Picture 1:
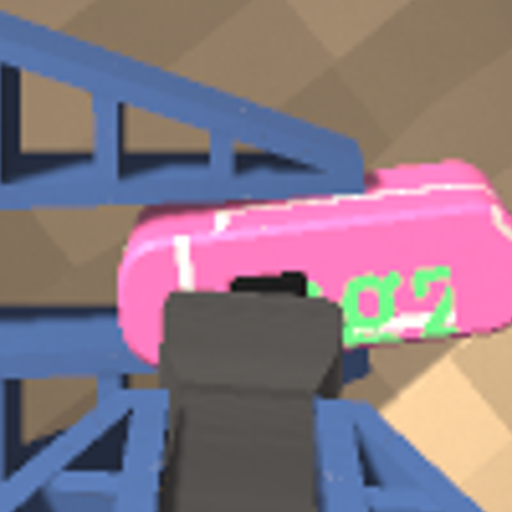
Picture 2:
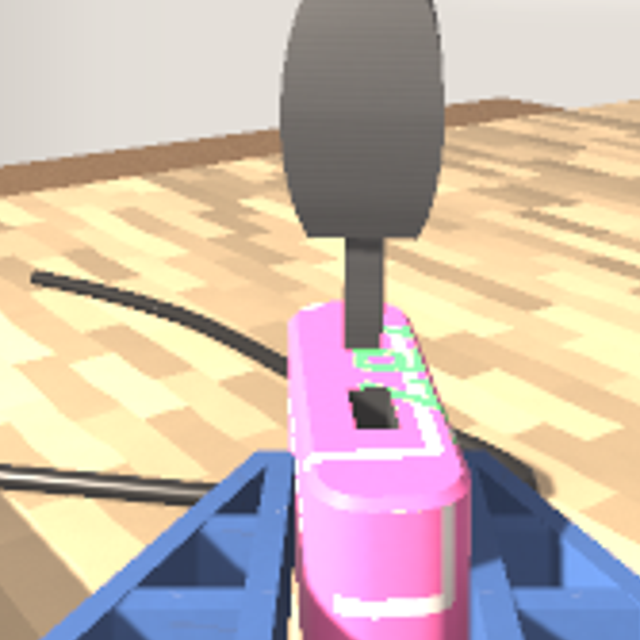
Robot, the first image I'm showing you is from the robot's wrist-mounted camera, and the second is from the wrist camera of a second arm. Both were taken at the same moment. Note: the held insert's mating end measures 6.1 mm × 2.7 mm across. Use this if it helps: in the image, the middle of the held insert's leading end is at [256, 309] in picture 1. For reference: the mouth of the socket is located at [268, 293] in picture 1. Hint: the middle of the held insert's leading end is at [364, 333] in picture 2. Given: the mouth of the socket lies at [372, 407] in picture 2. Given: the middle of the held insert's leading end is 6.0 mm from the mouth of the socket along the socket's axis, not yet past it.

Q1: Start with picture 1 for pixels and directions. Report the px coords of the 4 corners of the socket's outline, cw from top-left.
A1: [227, 278], [305, 270], [310, 309], [232, 317]
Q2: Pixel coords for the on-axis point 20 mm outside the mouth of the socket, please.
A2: [269, 381]
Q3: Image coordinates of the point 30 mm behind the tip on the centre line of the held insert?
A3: [243, 471]
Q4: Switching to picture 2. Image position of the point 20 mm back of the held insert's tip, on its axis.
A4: [367, 62]
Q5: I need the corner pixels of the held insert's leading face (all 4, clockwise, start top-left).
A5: [349, 316], [384, 317], [380, 352], [343, 350]
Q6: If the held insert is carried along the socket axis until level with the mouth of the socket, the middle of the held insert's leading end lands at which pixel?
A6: [364, 414]
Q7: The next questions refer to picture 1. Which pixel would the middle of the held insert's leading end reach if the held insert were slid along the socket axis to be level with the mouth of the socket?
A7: [256, 286]
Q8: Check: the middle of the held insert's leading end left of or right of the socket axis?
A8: left
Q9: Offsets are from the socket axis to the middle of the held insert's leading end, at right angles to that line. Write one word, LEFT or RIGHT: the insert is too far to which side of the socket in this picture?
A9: LEFT
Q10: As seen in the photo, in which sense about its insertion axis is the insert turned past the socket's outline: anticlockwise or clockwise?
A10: clockwise
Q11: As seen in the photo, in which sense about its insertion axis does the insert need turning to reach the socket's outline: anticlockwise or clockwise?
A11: anticlockwise
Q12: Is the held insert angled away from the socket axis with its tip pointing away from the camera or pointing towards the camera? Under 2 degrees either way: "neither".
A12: neither
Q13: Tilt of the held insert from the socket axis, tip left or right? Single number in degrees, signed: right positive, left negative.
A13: 1
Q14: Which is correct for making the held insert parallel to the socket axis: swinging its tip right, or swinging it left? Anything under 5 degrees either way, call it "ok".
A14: ok
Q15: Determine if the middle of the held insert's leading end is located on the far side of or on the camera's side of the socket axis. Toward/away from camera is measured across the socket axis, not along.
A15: camera's side
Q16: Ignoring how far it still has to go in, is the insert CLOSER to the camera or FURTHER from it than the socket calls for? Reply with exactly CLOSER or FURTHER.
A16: CLOSER
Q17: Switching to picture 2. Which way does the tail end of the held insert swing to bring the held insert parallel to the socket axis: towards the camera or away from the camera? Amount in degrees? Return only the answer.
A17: away, 1 degree
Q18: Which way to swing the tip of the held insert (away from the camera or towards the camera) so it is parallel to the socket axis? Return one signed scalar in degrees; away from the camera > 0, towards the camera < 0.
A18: -1
